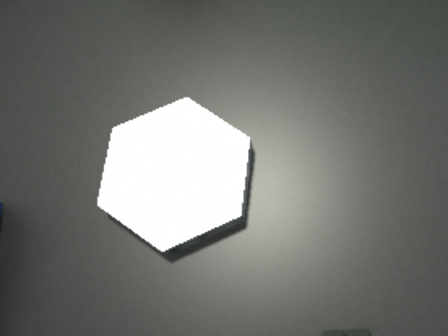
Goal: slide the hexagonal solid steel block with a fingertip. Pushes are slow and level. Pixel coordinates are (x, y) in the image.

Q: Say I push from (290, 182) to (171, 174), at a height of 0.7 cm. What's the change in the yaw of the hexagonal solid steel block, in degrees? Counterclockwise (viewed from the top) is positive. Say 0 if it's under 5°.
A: 0

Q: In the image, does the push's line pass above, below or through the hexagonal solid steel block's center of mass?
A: Through it

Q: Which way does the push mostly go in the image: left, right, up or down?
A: left
